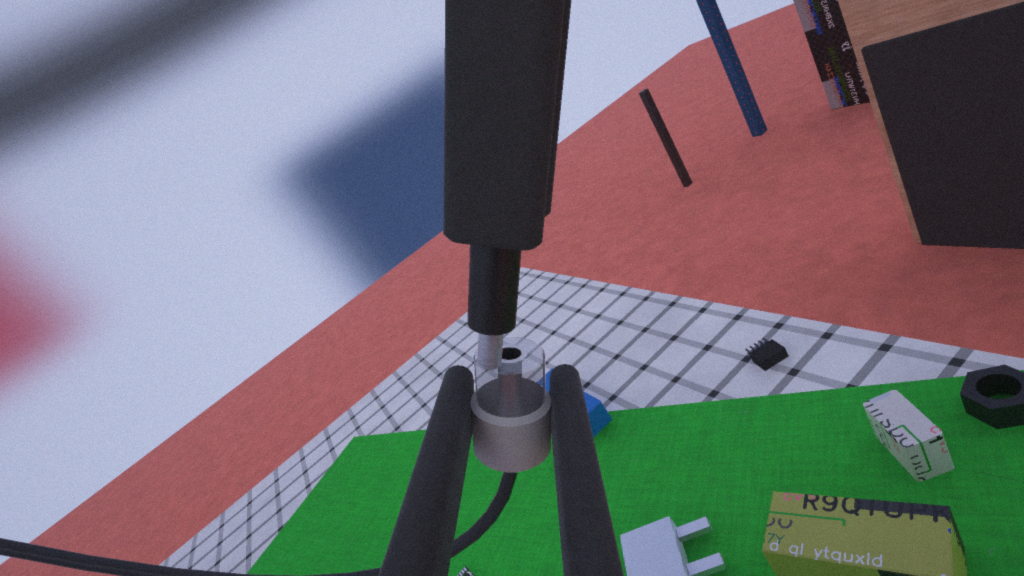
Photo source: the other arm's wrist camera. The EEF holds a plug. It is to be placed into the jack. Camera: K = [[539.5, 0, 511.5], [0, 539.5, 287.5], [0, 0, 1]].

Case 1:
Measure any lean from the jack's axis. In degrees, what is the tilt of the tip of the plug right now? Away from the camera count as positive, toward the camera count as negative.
+2°
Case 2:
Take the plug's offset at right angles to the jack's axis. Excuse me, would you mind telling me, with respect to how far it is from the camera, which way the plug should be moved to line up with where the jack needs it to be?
Farther from the camera
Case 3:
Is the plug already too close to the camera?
Yes
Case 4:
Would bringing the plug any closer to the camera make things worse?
Yes
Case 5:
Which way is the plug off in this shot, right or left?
It's off to the left.
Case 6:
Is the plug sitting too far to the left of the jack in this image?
Yes
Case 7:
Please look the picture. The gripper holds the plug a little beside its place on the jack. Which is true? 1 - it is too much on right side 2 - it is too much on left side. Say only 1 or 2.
2
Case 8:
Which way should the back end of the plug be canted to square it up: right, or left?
It should be canted left.
